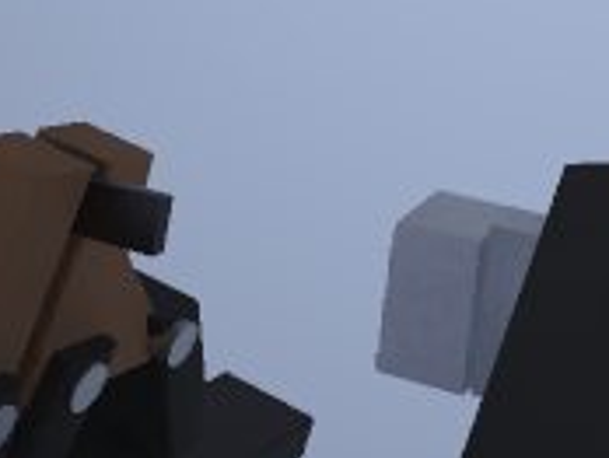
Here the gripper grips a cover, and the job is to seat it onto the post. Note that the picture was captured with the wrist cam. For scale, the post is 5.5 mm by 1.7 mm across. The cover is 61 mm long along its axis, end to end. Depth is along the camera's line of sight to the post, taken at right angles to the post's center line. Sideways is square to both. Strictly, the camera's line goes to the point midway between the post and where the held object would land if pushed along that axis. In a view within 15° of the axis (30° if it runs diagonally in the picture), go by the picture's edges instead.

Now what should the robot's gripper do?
Swing the cover's tail end 2° toward the viewer, pivoting on its leading end. Roll it 3° clockwise, as seen from its tail end. Shift the cover 1.4 mm toward the bottom of the picture and 2.7 mm toward the viewer. Then guide it straight on.
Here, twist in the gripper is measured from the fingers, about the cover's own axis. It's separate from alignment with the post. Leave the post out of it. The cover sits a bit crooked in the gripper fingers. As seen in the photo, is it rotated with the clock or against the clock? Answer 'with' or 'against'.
with
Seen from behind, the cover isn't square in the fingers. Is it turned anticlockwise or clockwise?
clockwise
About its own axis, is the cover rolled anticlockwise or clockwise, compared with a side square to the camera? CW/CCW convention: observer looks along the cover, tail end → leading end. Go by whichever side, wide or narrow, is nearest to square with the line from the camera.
Anticlockwise
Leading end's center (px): [407, 276]
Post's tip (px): [162, 225]
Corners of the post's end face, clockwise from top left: [161, 199], [173, 194], [163, 252], [151, 258]
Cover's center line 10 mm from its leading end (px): [504, 301]
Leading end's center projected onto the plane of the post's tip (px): [183, 214]
